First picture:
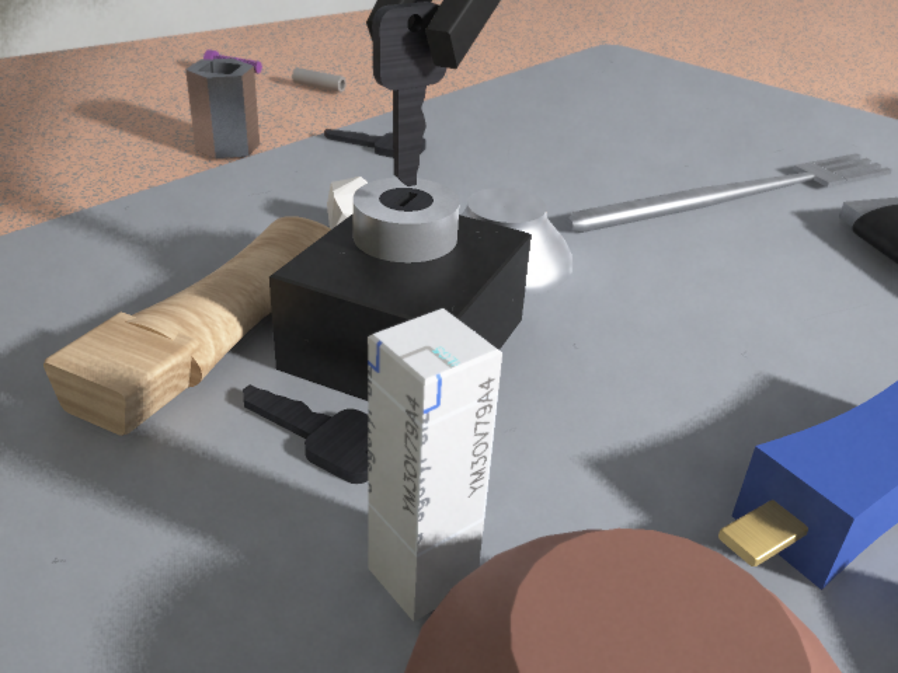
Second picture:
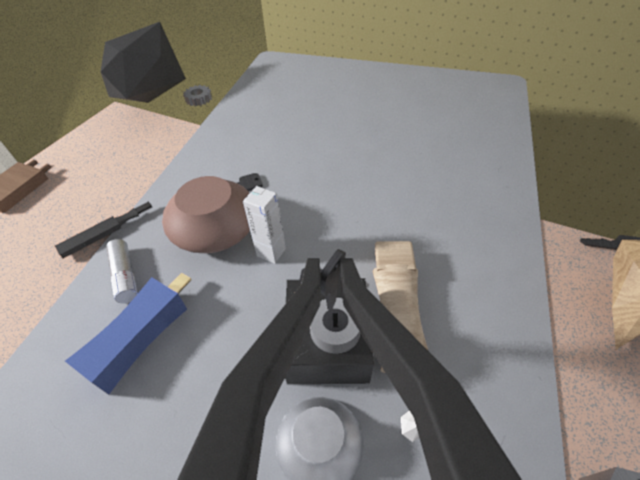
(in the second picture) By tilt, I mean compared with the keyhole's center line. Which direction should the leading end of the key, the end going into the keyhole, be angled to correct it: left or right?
right

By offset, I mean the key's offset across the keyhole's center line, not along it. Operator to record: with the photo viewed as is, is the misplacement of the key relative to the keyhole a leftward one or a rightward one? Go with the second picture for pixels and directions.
Leftward

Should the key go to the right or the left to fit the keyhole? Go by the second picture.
It should go to the right.

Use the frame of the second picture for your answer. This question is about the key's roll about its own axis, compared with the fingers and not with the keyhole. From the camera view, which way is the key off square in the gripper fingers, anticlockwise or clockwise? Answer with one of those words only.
clockwise

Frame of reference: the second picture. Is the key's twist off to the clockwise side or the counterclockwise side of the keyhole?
clockwise

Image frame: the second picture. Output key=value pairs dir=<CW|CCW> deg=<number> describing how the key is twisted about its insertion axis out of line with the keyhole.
dir=CW deg=32

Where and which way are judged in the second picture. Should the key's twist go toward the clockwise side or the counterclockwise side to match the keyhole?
counterclockwise

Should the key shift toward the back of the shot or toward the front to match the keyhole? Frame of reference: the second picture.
Toward the front

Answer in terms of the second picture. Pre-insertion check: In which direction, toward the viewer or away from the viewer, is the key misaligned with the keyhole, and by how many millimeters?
Away from the viewer, 3.5 mm

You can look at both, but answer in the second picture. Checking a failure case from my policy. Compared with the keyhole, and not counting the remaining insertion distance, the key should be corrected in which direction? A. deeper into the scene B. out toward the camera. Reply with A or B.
B
